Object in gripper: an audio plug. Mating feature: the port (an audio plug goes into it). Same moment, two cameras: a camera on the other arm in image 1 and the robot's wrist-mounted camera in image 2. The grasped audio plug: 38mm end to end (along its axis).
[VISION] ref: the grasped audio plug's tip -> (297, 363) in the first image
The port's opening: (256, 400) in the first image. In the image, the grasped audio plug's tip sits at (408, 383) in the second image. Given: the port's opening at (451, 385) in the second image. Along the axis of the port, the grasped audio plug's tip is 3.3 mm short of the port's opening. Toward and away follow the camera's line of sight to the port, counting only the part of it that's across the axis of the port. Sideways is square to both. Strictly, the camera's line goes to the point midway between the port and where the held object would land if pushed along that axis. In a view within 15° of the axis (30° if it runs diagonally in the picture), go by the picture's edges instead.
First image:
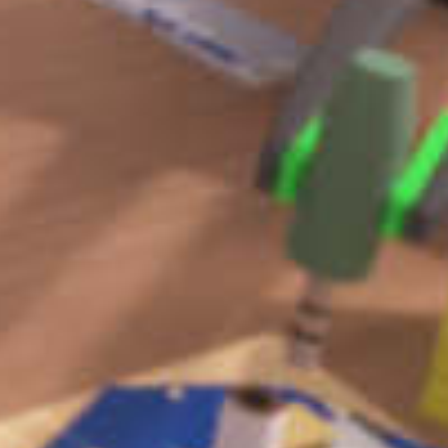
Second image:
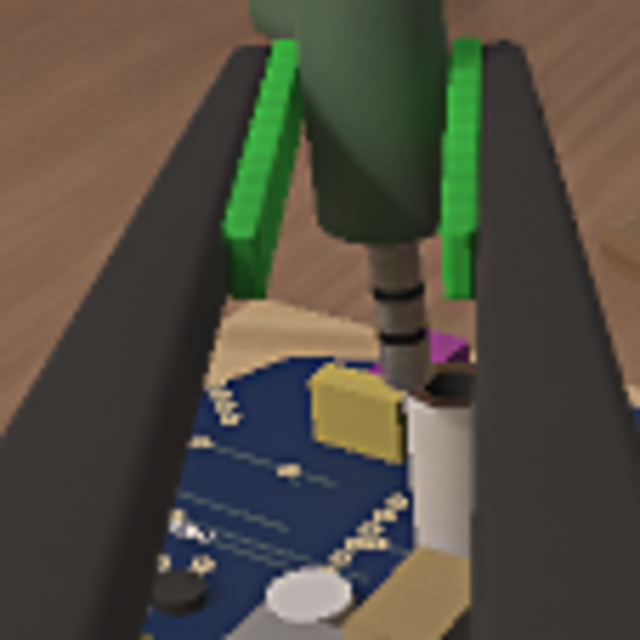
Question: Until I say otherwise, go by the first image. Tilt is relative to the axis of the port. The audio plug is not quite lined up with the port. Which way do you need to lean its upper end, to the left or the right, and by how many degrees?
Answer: To the left, 2°

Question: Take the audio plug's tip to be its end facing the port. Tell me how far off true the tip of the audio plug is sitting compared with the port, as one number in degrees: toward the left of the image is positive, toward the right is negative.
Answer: 2°

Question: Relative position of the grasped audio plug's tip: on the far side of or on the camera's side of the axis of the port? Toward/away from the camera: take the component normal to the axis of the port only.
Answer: far side

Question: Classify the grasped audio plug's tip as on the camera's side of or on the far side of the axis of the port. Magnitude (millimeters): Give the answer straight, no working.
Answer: far side, 4.4 mm

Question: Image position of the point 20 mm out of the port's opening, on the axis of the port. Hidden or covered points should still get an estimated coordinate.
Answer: (292, 246)

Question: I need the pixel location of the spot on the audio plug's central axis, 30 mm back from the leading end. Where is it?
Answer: (364, 131)

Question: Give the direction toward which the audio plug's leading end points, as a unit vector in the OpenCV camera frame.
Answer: [-0.14, 0.91, 0.39]

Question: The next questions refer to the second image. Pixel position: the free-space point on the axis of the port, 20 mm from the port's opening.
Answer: (437, 145)

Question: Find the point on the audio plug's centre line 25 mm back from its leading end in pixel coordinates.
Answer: (374, 65)

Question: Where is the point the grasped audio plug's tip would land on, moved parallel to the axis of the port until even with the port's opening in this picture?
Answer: (411, 422)

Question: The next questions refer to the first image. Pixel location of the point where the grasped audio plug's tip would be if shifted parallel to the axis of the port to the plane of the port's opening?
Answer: (291, 388)
